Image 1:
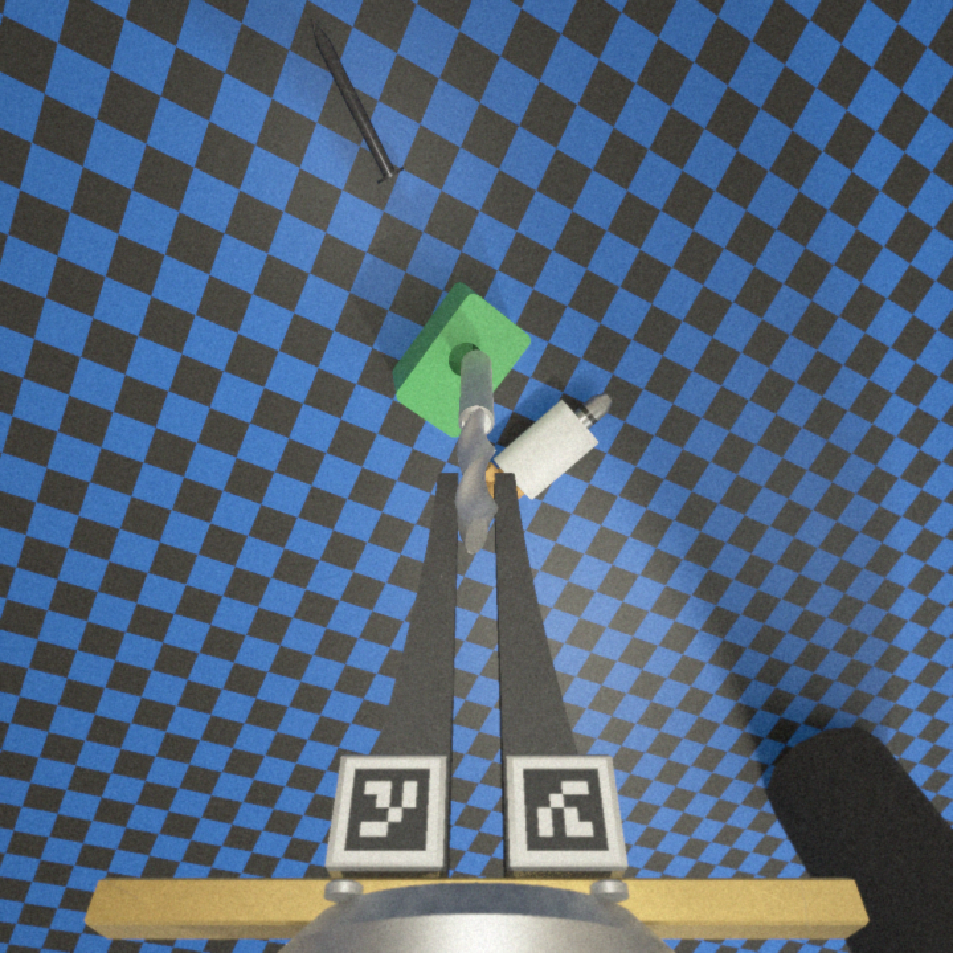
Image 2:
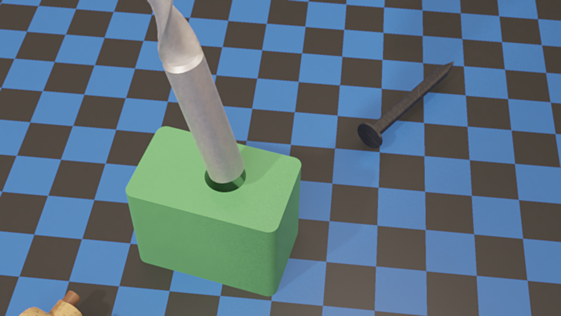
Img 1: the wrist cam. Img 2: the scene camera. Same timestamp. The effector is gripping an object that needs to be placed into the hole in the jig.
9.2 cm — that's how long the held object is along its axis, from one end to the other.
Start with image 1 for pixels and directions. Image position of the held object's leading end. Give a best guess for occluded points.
[476, 363]
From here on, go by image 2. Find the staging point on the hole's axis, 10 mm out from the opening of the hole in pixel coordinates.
[223, 153]
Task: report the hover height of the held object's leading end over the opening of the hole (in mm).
5.3
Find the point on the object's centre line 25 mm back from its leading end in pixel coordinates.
[201, 105]
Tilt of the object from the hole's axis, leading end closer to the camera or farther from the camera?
closer
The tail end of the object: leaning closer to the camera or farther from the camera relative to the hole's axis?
farther
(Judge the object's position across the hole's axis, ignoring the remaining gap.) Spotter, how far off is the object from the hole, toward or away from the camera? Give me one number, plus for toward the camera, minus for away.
+2.8 mm
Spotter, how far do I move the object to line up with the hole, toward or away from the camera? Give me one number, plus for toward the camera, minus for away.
-2.8 mm
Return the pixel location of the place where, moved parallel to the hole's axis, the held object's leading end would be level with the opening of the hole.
[228, 183]
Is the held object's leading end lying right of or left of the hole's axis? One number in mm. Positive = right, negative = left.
0.7
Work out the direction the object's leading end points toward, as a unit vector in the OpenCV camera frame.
[0.22, 0.68, 0.70]
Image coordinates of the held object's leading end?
[227, 171]
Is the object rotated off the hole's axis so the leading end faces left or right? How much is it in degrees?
13 deg right
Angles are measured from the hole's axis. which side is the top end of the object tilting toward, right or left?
left
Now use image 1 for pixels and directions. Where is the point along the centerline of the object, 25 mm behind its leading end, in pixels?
[476, 397]
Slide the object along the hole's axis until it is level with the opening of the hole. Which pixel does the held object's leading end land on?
[474, 359]
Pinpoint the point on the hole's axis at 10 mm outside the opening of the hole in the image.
[469, 366]
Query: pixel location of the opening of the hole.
[465, 359]
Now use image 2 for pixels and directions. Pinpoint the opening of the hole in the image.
[225, 175]
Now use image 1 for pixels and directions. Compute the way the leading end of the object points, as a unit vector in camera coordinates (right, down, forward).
[0.00, -0.55, 0.84]
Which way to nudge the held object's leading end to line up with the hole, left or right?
left
